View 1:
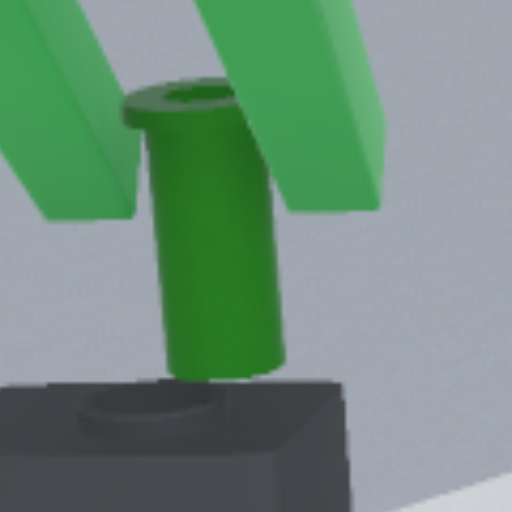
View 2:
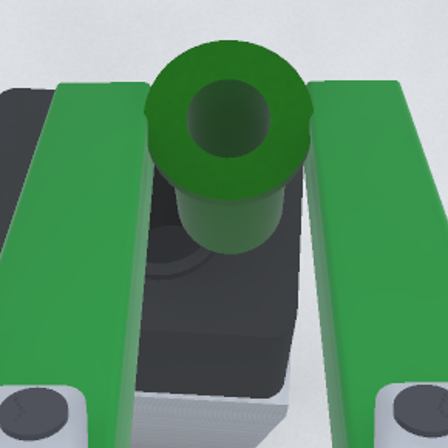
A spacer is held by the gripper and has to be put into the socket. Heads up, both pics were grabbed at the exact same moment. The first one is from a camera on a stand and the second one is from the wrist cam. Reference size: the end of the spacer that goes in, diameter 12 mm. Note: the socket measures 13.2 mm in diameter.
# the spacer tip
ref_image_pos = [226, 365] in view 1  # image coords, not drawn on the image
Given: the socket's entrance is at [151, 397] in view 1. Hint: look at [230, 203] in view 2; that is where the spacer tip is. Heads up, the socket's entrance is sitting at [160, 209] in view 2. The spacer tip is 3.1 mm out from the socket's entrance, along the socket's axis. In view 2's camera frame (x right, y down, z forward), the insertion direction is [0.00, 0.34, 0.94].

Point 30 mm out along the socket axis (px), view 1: [125, 97]
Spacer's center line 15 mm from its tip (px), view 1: [213, 217]
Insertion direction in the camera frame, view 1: [0.08, 0.94, 0.34]
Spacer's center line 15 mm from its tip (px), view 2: [229, 160]
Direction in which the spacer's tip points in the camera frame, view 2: [0.00, 0.32, 0.95]
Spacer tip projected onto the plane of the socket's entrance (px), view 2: [230, 211]
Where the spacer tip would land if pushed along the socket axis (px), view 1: [229, 396]
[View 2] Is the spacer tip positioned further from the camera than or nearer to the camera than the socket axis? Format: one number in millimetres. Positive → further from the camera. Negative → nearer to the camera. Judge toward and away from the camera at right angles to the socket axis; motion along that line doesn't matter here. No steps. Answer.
-1
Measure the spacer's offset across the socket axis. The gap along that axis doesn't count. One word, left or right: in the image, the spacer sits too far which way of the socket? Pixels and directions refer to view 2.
right
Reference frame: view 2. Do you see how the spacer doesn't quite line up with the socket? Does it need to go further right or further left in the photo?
It needs to go further left.
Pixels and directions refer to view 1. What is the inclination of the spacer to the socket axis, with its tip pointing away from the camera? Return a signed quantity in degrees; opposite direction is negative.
1
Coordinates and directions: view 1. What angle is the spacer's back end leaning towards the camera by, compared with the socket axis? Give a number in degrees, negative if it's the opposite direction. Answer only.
1
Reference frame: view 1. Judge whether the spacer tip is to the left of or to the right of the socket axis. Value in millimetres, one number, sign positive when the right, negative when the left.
8
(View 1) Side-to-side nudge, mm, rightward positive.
-8 mm
